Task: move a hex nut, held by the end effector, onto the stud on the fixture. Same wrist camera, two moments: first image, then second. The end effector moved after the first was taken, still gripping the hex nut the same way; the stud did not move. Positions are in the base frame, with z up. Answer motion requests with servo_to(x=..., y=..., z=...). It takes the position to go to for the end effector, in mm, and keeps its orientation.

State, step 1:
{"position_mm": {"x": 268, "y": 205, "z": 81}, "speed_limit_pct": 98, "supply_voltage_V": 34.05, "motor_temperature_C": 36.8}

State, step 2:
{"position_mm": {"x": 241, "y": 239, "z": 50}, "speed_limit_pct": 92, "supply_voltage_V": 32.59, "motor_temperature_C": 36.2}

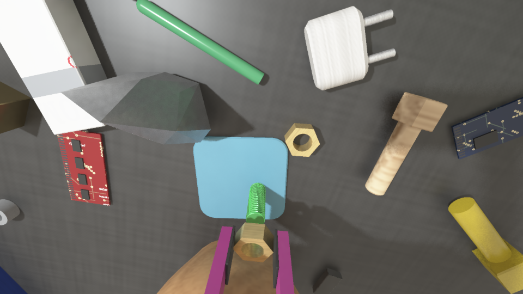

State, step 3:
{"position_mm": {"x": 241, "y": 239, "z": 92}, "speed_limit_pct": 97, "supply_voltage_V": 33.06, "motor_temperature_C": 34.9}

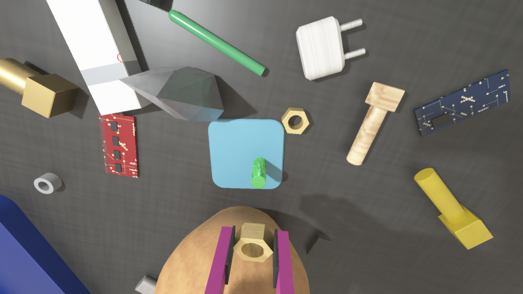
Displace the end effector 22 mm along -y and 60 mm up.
servo_to(x=241, y=217, z=152)

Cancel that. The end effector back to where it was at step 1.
servo_to(x=268, y=205, z=81)
